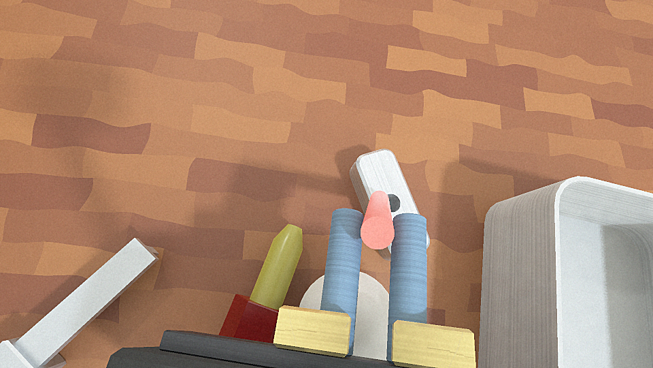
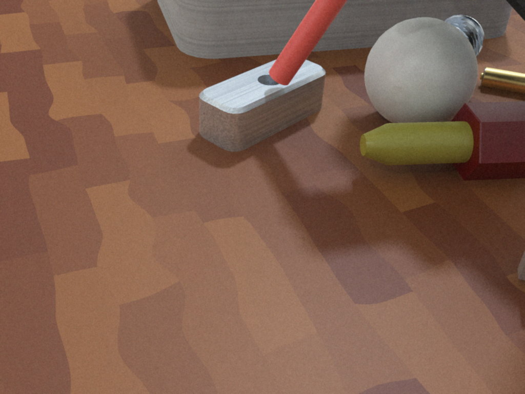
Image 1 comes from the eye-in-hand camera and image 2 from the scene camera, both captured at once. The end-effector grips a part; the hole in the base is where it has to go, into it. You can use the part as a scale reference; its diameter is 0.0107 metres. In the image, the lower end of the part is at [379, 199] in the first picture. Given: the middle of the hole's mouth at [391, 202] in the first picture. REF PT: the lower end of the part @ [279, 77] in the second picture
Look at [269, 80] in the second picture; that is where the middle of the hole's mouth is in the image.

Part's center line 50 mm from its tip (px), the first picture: [378, 214]
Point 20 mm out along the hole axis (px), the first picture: [404, 194]
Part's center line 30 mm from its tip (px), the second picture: [315, 23]
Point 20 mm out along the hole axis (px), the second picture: [272, 38]
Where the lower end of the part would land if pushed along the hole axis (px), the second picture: [278, 88]
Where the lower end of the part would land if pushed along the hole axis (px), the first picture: [376, 201]
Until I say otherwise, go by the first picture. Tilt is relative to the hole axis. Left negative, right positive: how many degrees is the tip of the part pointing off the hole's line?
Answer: 18°
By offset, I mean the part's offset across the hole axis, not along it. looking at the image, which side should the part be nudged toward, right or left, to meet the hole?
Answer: right
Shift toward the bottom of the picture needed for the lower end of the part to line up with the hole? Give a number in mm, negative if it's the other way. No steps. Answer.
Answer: 0.3
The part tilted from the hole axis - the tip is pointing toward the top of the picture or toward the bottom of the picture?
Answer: Up
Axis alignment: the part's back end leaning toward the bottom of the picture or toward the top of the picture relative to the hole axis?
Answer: Down
